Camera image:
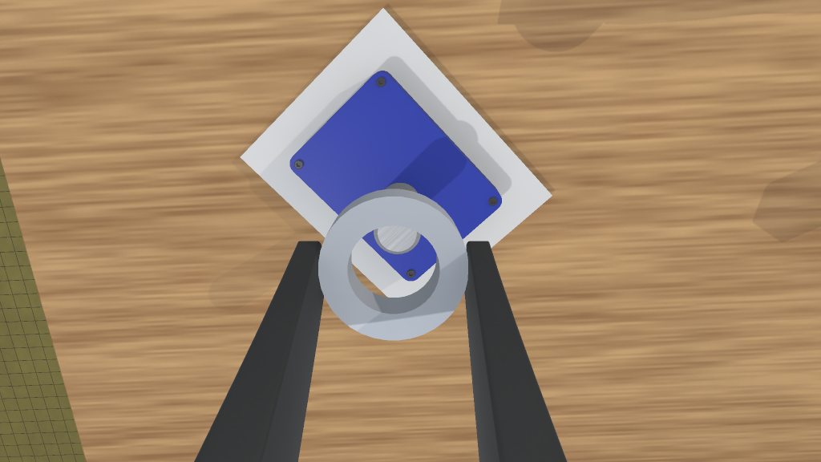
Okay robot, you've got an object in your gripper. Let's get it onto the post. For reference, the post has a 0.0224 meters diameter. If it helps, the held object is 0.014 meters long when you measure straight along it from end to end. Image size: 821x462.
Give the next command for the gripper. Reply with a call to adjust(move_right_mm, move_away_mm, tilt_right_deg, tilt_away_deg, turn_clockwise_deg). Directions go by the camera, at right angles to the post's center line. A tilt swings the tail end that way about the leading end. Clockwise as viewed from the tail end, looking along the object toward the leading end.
adjust(0.3, 21.0, -1, 5, 0)
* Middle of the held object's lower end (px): (394, 257)
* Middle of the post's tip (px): (397, 233)
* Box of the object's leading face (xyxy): [324, 189, 463, 321]
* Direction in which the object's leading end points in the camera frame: [-0.02, -0.23, 0.97]
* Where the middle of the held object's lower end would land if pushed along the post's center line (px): (400, 189)
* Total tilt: 5 deg
